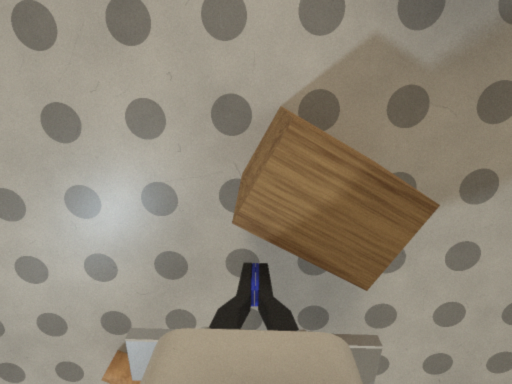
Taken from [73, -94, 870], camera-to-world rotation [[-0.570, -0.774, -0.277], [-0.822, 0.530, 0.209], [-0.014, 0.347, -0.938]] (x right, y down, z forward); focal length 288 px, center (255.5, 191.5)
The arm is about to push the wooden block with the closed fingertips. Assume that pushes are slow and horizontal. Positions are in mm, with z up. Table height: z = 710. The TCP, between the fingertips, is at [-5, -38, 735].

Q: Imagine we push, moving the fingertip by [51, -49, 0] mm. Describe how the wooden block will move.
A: It slides, and turns clockwise by about 45° (seen from above).

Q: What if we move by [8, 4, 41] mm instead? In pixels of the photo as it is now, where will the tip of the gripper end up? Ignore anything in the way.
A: [234, 321]
